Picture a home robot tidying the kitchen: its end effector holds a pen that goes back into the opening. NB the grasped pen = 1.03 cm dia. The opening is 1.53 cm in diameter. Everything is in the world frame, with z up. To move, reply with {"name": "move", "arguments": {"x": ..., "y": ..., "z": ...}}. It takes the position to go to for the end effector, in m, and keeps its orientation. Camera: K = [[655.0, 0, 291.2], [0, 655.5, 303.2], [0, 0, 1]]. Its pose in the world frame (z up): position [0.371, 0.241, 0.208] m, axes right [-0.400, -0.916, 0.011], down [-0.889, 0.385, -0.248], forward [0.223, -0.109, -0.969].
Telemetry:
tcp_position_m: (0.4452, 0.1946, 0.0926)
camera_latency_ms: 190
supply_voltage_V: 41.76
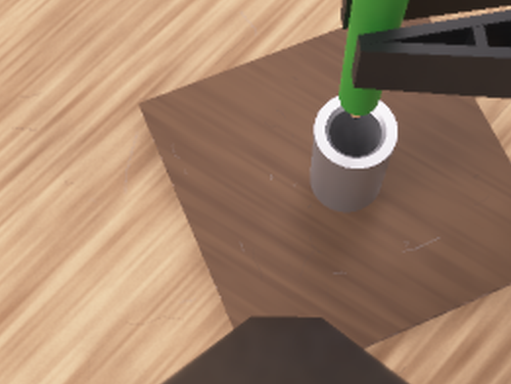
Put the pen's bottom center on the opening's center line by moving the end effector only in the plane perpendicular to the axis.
{"name": "move", "arguments": {"x": 0.4466, "y": 0.1923, "z": 0.0926}}
